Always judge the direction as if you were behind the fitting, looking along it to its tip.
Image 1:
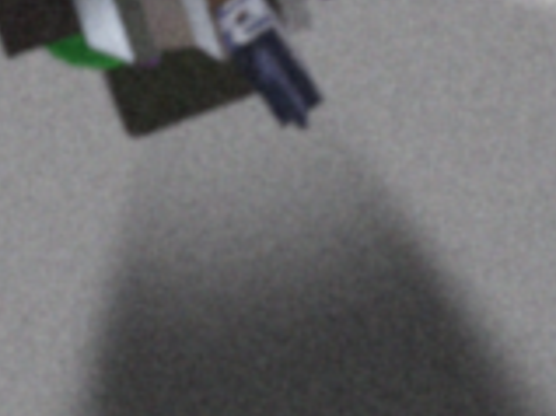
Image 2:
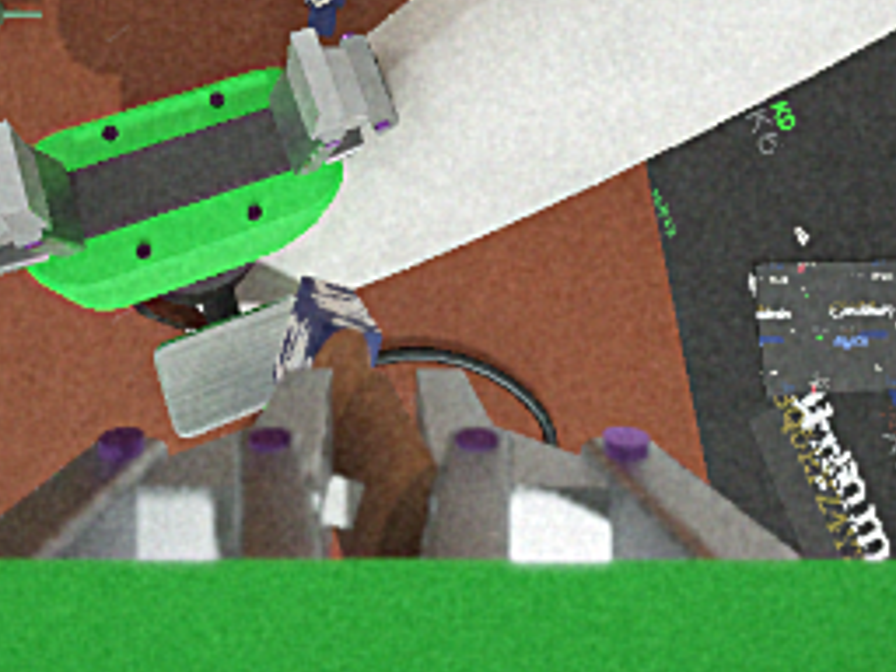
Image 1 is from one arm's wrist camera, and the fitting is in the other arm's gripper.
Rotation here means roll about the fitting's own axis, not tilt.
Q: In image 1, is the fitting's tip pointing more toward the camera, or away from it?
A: Toward
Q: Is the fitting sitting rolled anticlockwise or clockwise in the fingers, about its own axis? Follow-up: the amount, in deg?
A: 17° clockwise
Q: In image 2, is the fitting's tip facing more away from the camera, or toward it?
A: Away
